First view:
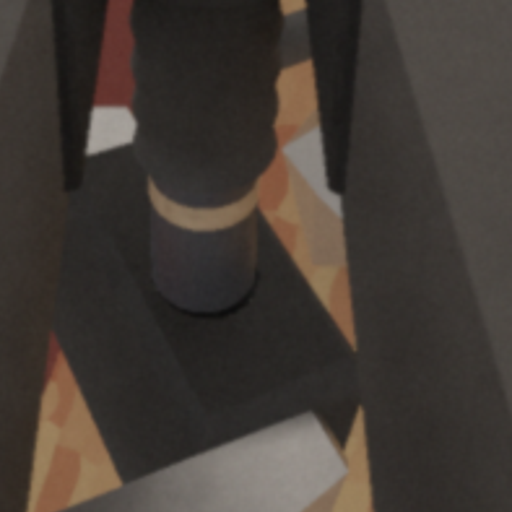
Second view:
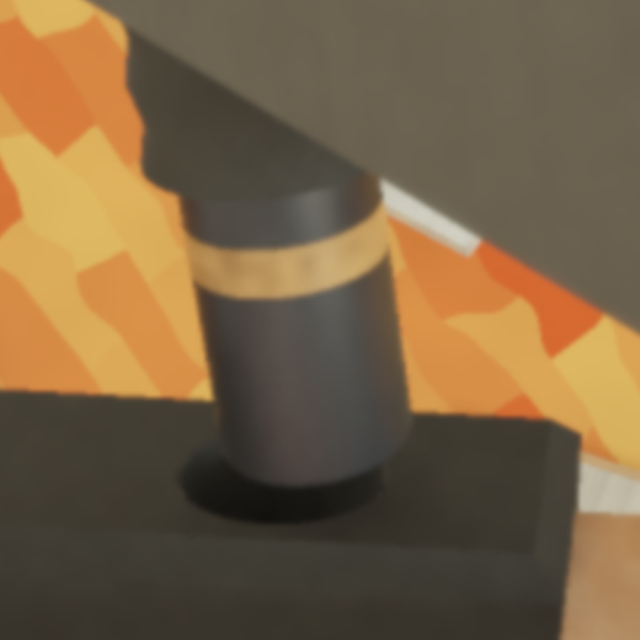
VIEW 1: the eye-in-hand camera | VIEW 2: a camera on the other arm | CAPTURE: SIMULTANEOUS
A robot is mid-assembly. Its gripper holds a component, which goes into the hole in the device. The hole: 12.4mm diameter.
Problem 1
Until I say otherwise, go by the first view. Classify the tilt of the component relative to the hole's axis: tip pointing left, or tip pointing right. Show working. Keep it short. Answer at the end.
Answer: Tip at (203,271)
30 mm back along its center line: (206,54)
If it were straight, that would be at (242,72)
The difference has a component of 39.8 px left
At about 10.39 px/mm, that's 39.8 / 10.39 = 3.8 mm
Its tail end leans asin(3.8 / 30) = 7° that way, so its tip points right
=> Right

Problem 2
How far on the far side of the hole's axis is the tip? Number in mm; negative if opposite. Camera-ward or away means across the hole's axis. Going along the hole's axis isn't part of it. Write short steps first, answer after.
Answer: The first view: tip at (203,271), hole at (205,269)
The second view: tip at (318,437), hole at (283,473)
Let g be the gap along the axis, d the offset away from the first view's camera, and s the offset to the right in the first view
s ≈ -0.1 mm
In the first view it looks -0.3 mm out along the axis: 0.61 g + 0.79 d = -0.3
In the second view it looks 2.1 mm out along the axis: 0.88 g + 0.34 d + 0.32 s = 2.1
Solving: g = 3.7 mm, d = -3.2 mm
=> -3.2

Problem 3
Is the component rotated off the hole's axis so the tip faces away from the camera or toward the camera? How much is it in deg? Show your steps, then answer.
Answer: Tip at (203,271)
30 mm back along its center line: (206,54)
If it were straight, that would be at (242,72)
The difference has a component of 13.1 px away from the camera
At about 7.1 px/mm, that's 13.1 / 7.1 = 1.8 mm
Its tail end leans asin(1.8 / 30) = 3° that way, so its tip points toward the camera
=> Toward, 3 degrees
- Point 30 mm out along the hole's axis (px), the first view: (243,78)
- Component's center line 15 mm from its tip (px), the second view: (283,210)
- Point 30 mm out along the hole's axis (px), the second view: (281,1)
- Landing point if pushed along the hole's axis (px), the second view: (317,491)
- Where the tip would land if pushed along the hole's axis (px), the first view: (199,292)

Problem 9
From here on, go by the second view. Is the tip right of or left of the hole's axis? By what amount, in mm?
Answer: Right, 2.1 mm

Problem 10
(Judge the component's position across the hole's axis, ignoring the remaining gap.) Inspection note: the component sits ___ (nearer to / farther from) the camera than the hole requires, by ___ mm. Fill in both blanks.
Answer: Nearer to, 2.4 mm

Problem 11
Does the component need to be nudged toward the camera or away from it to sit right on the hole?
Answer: Away from it
